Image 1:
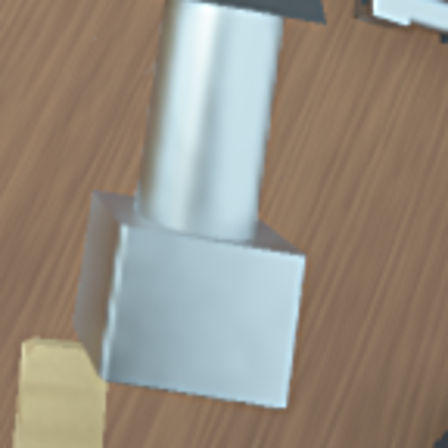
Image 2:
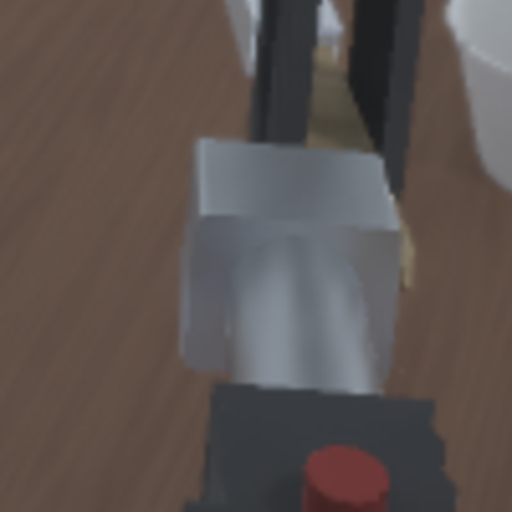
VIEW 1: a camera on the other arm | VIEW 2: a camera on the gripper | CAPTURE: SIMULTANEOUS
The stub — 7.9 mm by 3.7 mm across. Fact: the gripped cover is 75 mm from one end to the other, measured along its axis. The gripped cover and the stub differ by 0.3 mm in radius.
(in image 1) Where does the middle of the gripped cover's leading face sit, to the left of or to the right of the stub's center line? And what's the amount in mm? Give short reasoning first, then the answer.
Leading end at (173, 366), stub at (65, 344)
Gap along the axis ≈ 0.8 mm
Pushed straight on, it lands at (172, 374)
Its miss has a component of 109.5 px to the right
Scale that way ≈ 10.78 px/mm
Offset = 109.5 / 10.78 = 10.2 mm
Answer: 10.2 mm right

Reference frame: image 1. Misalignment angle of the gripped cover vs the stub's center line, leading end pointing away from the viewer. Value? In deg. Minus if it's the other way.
-1

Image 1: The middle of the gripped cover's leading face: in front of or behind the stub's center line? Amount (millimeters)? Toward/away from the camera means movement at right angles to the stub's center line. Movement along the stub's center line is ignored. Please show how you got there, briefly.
Image 1: leading end at (173, 366), stub at (65, 344)
Image 2: leading end at (281, 215), stub at (373, 273)
Let g be the gap along the axis, d the offset away from image 1's camera, and s the offset to the right in image 1
s ≈ 10.2 mm
In image 1 it looks -0.3 mm out along the axis: 0.94 g + 0.34 d - 0.02 s = -0.3
In image 2 it looks -6.0 mm across the axis (right is positive): -0.65 d - 0.76 s = -6.0
Solving: g = 0.9 mm, d = -2.7 mm
Answer: 2.7 mm in front

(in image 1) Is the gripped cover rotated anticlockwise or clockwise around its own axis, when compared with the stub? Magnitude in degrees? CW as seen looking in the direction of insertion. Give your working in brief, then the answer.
Across its leading end, its midline runs from (83, 351) to (262, 380)
Matched to the stub, that would run from (82, 350) to (263, 382)
So it's rolled about 2° anticlockwise
Answer: 2 degrees anticlockwise

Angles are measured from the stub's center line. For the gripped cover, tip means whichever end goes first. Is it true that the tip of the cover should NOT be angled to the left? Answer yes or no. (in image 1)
yes

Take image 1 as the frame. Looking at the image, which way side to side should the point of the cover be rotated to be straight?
Right
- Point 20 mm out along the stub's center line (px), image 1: (83, 134)
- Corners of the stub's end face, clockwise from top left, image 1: (33, 337), (94, 343), (98, 351), (35, 345)
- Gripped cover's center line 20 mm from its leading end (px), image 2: (300, 349)
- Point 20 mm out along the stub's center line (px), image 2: (423, 414)
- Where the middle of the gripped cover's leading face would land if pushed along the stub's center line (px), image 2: (280, 211)

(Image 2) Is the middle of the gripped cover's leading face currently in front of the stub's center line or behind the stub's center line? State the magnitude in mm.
8.4 mm in front

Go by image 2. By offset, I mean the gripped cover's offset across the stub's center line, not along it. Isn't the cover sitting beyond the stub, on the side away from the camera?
No
